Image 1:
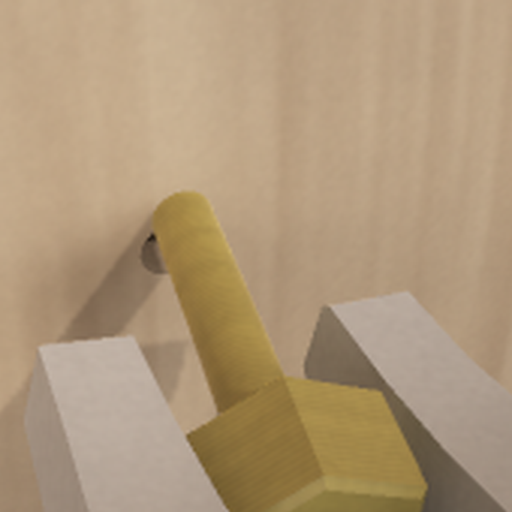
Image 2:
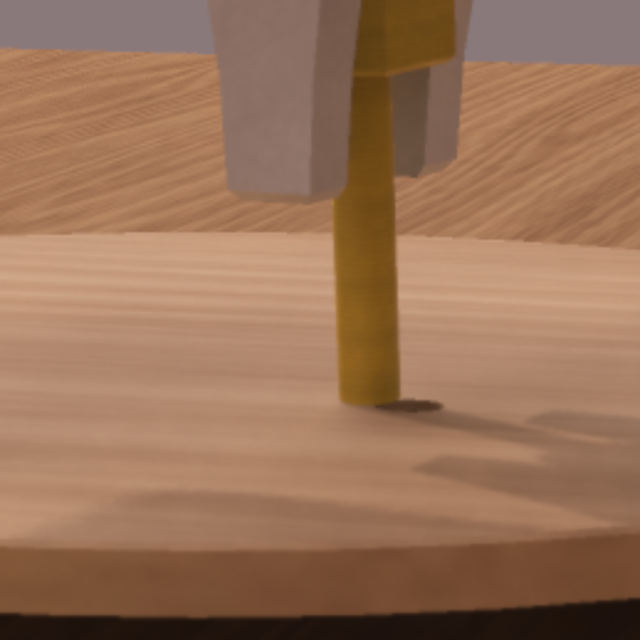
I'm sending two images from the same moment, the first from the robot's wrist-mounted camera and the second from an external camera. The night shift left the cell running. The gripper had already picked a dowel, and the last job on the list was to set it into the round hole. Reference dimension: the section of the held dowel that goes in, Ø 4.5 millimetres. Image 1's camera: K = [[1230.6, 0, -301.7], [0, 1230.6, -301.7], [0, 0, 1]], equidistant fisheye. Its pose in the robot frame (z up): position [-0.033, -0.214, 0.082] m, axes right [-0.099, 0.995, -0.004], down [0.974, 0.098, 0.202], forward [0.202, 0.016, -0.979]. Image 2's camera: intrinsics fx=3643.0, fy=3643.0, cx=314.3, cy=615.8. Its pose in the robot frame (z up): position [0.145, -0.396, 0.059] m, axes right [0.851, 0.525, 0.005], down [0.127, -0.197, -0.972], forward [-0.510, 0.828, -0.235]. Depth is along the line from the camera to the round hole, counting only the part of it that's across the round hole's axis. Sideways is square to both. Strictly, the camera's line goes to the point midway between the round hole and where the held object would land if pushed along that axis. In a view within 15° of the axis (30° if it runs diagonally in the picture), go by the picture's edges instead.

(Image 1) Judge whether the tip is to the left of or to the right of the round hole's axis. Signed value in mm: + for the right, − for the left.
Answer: 1.6

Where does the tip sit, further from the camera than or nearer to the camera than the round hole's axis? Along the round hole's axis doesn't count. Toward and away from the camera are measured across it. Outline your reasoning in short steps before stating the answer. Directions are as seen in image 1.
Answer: Image 1: tip at [181, 216], round hole at [172, 247]
Image 2: tip at [369, 397], round hole at [409, 405]
Let g be the gap along the axis, d the offset away from image 1's camera, and s the offset to the right in image 1
s ≈ 1.6 mm
In image 1 it looks -1.7 mm out along the axis: 0.68 g + 0.73 d - 0.01 s = -1.7
In image 2 it looks 0.6 mm out along the axis: 0.98 g + 0.03 d + 0.18 s = 0.6
Solving: g = 0.4 mm, d = -2.7 mm
=> nearer

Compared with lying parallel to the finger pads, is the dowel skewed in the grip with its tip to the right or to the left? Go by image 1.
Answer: right
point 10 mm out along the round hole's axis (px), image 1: [219, 333]
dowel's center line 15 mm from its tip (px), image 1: [235, 352]
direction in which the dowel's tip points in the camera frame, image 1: [0.10, -0.20, 0.97]
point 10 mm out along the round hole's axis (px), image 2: [411, 265]
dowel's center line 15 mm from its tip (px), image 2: [363, 189]
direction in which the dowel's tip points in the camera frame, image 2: [0.04, 0.95, 0.32]
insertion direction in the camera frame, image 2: [0.00, 0.97, 0.23]
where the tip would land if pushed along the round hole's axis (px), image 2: [369, 402]
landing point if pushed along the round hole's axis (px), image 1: [179, 213]

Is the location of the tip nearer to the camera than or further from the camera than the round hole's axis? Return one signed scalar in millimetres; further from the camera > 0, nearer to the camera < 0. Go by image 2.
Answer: 1.3

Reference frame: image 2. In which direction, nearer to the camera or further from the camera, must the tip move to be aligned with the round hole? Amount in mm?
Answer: nearer, 1.3 mm

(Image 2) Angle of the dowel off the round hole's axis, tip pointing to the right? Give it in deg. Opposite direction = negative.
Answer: 2

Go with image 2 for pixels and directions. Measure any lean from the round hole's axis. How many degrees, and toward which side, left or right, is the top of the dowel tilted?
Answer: 2 degrees, left
